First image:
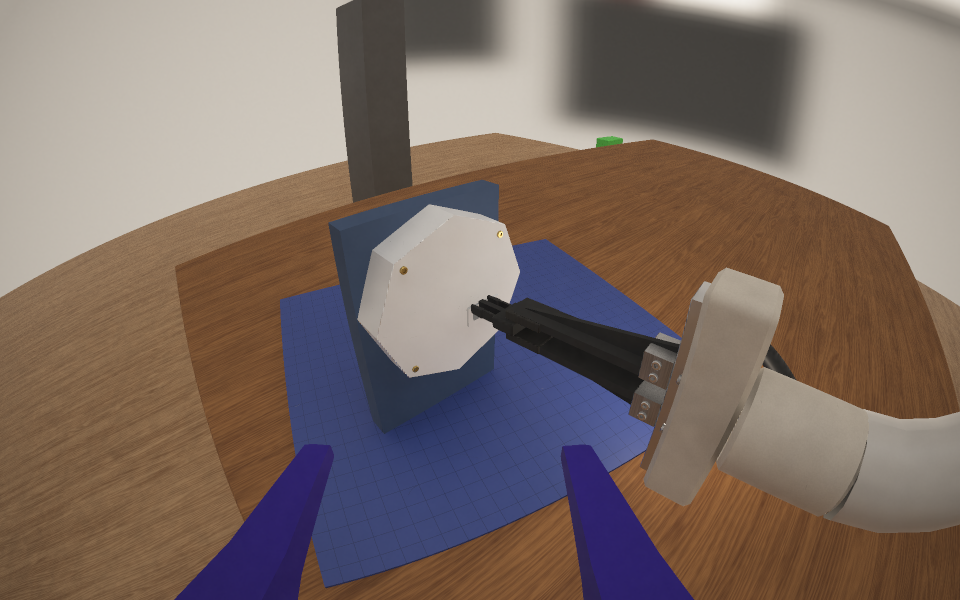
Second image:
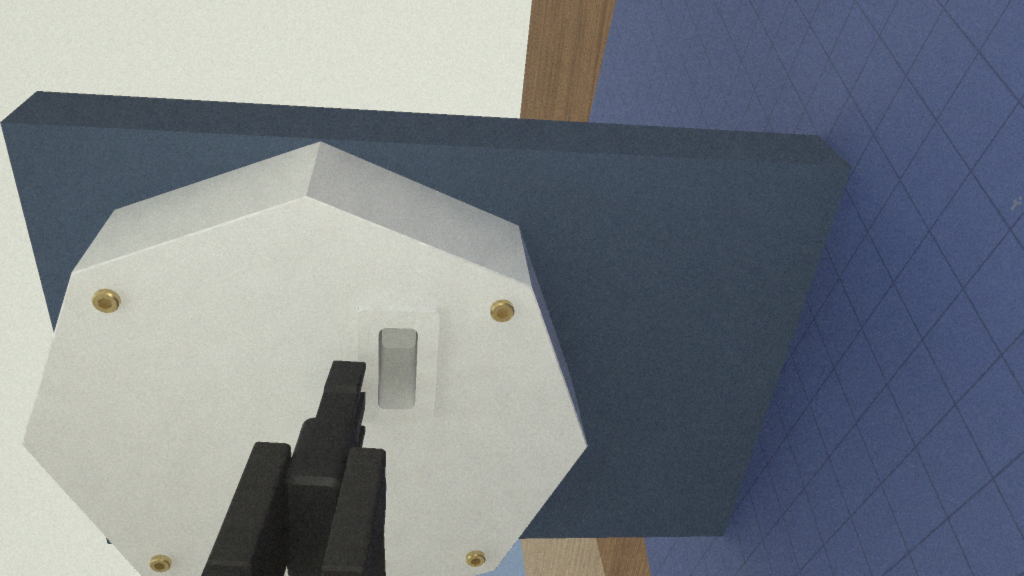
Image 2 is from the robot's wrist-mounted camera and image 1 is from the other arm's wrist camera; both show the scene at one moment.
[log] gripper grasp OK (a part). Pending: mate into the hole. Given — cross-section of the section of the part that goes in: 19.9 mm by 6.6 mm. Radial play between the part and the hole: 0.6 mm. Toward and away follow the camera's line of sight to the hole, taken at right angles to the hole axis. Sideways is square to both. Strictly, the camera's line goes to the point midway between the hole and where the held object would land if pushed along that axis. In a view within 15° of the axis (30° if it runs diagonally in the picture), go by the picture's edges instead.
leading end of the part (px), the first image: [480, 303]
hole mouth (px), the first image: [484, 310]
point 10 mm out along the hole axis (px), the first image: [494, 317]
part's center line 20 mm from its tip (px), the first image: [502, 313]
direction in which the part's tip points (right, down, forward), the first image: [-0.70, -0.32, 0.64]
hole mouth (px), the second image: [397, 370]
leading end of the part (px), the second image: [349, 397]
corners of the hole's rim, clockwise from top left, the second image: [378, 327], [418, 328], [414, 409], [378, 409]
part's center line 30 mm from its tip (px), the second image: [322, 500]
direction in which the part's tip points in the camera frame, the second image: [-0.02, -0.47, 0.88]
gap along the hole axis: 2 mm
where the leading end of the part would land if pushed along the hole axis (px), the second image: [350, 391]
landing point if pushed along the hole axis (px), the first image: [478, 302]
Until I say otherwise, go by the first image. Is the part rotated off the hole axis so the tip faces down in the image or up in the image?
down
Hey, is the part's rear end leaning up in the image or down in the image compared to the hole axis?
up
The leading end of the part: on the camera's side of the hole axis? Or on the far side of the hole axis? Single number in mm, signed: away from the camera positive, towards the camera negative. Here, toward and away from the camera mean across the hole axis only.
-11
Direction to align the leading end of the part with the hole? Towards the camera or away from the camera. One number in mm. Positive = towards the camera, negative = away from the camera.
-11
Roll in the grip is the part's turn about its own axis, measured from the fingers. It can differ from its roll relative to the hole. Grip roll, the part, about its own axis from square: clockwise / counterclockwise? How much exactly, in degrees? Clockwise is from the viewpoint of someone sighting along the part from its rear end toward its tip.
0.0°
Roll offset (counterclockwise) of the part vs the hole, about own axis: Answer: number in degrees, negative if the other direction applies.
0.0
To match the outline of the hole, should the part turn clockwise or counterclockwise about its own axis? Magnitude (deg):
0.0°
